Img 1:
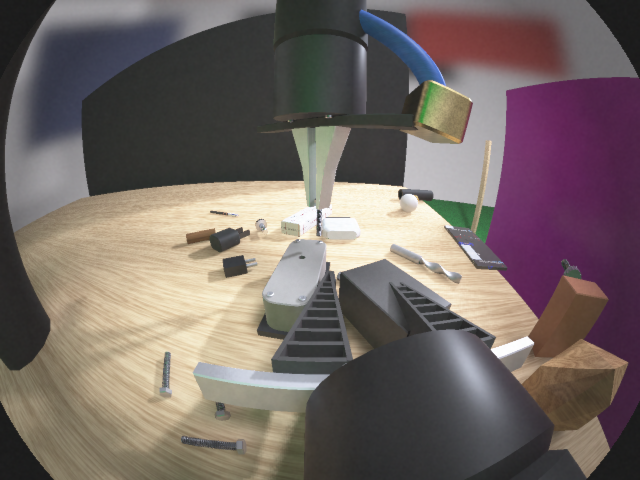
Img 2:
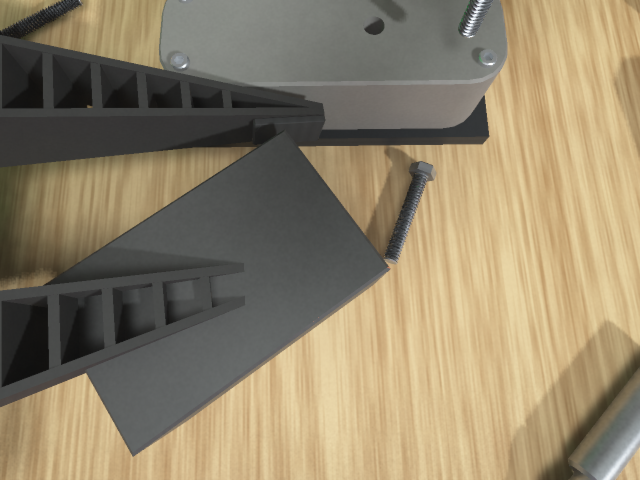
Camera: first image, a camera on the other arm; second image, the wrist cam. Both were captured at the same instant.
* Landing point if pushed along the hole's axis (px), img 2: [452, 60]
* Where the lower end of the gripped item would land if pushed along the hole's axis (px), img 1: [318, 247]
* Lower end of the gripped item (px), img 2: [467, 29]
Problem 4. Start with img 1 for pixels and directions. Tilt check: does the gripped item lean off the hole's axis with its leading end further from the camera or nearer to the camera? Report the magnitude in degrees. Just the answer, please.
0°
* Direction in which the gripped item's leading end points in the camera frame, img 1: [-0.01, 0.91, 0.42]
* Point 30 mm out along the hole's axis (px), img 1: [300, 215]
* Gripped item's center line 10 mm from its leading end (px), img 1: [319, 222]
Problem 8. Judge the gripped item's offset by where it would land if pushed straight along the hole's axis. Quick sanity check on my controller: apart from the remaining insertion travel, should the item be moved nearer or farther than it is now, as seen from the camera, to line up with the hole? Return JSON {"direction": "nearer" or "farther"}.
{"direction": "nearer"}
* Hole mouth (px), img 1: [301, 257]
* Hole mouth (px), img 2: [373, 25]
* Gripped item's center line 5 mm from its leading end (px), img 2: [476, 10]
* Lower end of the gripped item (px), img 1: [318, 235]
